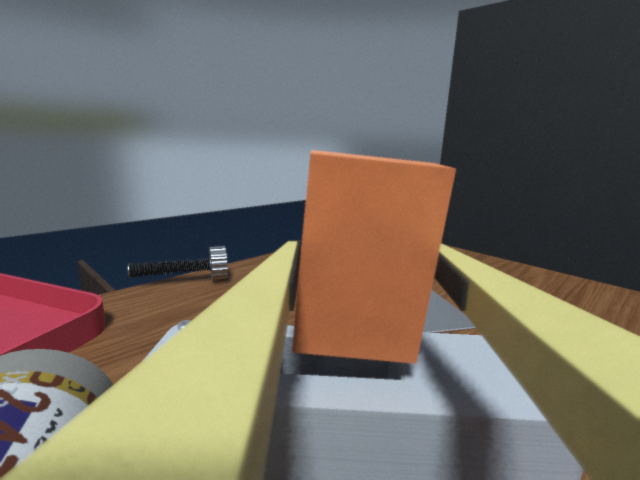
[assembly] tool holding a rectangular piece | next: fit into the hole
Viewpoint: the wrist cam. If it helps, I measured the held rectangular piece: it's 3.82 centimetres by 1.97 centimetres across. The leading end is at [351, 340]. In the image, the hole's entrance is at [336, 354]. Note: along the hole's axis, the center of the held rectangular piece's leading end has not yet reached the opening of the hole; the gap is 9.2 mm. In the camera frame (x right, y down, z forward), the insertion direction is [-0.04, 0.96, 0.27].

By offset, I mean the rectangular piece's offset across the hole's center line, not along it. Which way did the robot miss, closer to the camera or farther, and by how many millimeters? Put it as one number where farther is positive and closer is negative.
-5.4 mm

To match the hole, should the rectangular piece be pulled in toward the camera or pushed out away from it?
Pushed out

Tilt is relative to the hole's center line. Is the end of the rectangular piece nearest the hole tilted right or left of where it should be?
left
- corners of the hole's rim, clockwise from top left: [282, 334], [391, 340], [401, 378], [272, 371]
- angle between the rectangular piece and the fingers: 90°
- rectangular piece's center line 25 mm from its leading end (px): [361, 269]

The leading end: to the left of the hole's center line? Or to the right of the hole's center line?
right
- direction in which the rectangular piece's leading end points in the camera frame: [-0.10, 0.96, 0.28]
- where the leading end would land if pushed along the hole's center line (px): [350, 364]
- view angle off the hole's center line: 57°

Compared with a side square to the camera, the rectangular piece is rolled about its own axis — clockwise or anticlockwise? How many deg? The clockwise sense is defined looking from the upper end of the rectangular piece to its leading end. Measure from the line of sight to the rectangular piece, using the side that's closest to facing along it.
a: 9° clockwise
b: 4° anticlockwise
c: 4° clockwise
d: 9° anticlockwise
d
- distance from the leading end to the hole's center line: 7.2 mm
